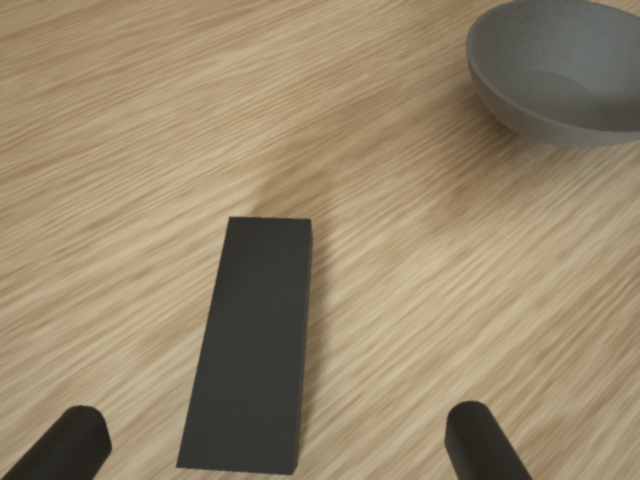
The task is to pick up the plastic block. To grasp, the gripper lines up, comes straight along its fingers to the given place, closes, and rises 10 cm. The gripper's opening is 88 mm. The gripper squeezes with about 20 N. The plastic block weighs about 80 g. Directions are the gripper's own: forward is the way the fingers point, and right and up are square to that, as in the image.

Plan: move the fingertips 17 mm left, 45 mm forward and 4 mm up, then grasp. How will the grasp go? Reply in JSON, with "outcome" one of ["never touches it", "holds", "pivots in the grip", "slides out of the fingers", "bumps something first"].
{"outcome": "slides out of the fingers"}
